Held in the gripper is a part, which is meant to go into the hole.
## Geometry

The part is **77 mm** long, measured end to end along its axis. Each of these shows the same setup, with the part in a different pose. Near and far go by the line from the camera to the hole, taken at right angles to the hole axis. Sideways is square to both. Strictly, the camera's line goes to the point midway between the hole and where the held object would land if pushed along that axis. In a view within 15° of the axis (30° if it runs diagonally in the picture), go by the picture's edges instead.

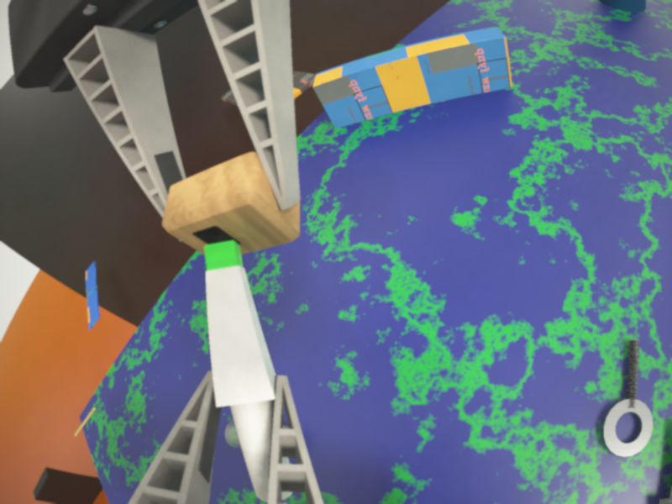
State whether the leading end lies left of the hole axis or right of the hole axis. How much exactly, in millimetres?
Right, 2 mm
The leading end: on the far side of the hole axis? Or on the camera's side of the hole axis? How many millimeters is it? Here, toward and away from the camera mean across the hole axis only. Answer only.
Camera's side, 6 mm
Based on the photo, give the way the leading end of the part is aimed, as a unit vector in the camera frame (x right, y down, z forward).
[-0.17, -0.98, 0.08]

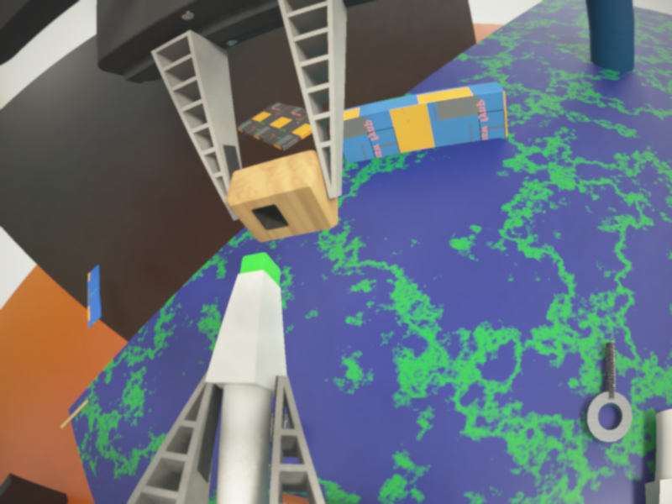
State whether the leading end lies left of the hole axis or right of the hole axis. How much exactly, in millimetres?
Left, 1 mm
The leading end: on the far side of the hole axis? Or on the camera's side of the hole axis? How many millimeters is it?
0 mm
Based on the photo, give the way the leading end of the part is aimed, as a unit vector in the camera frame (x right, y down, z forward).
[0.00, -0.83, 0.56]

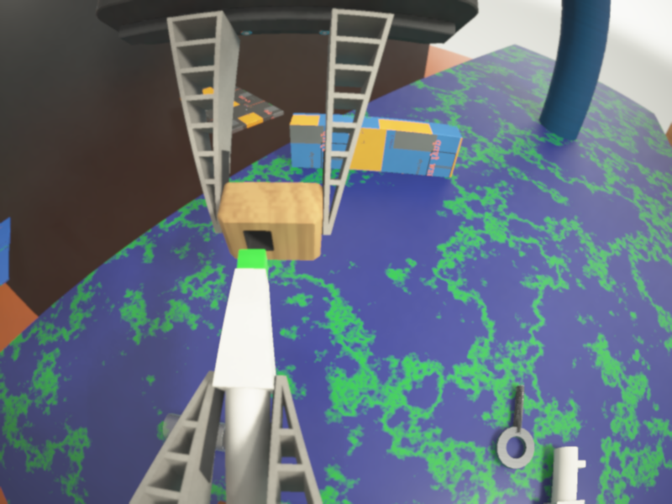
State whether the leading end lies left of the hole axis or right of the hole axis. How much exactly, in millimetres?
Left, 1 mm
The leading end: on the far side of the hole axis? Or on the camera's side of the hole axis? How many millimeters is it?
Camera's side, 5 mm
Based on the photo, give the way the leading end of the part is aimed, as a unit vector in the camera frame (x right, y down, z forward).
[-0.04, -0.88, 0.47]

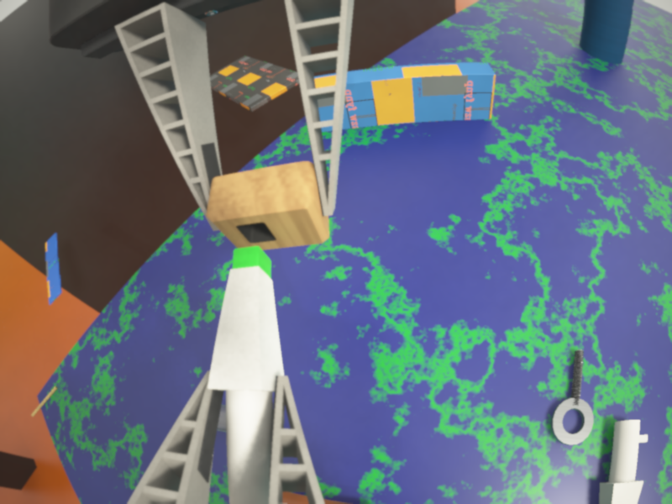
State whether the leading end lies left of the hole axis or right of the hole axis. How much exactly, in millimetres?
Left, 1 mm
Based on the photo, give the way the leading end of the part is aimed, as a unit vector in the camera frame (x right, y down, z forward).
[-0.05, -0.91, 0.42]

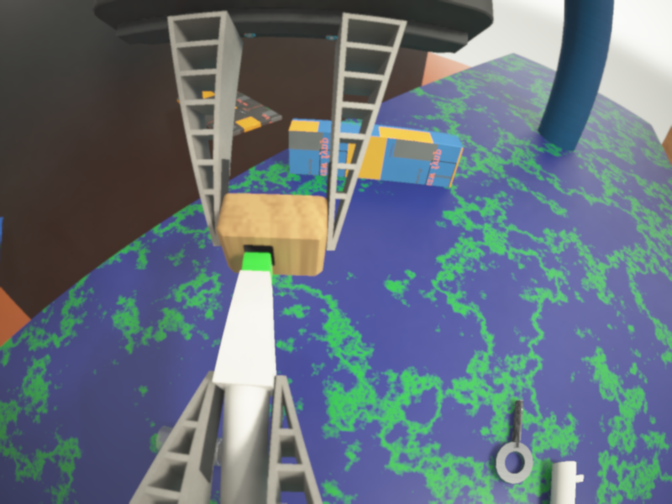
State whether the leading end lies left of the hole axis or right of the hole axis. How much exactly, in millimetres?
0 mm
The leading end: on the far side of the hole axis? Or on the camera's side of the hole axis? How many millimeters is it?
0 mm
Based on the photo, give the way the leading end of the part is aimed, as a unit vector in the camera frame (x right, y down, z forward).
[-0.02, -0.84, 0.54]

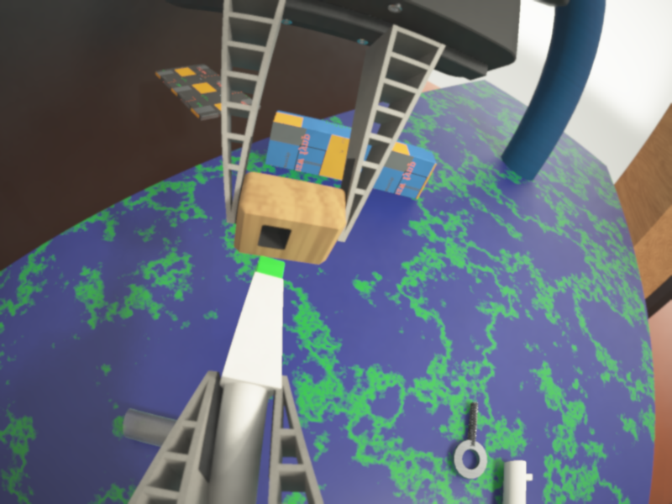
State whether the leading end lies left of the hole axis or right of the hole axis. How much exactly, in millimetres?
Left, 1 mm
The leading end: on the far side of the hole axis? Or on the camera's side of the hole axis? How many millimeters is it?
Far side, 6 mm
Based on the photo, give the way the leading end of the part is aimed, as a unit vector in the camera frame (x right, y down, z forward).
[0.06, -0.79, 0.61]

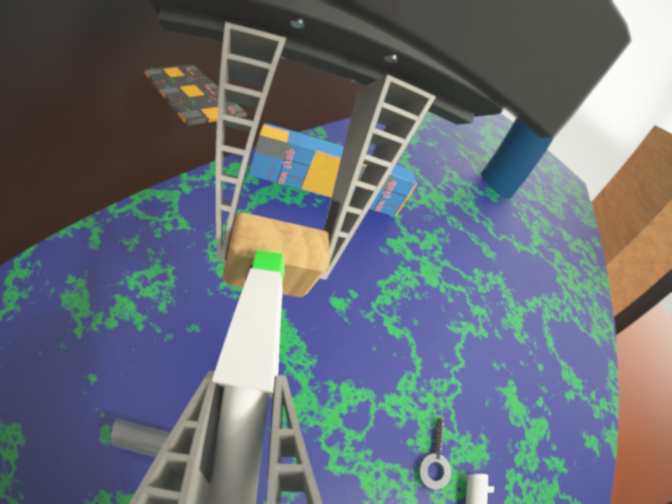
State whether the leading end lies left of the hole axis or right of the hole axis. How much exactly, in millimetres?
Right, 3 mm
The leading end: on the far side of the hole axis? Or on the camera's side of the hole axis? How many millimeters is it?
Camera's side, 14 mm
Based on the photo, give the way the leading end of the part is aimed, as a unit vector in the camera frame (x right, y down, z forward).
[0.09, -0.86, 0.50]

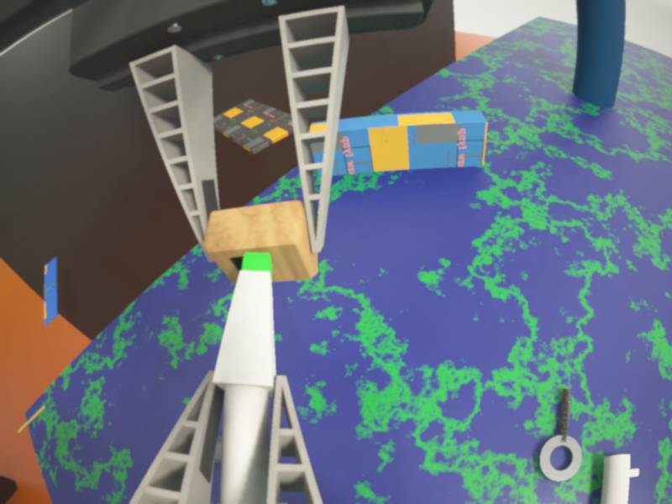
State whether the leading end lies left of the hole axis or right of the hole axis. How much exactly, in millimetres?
Right, 3 mm
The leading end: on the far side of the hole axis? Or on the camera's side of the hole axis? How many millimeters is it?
Camera's side, 6 mm
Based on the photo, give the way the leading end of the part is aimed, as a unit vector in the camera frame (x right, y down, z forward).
[-0.02, -0.84, 0.54]
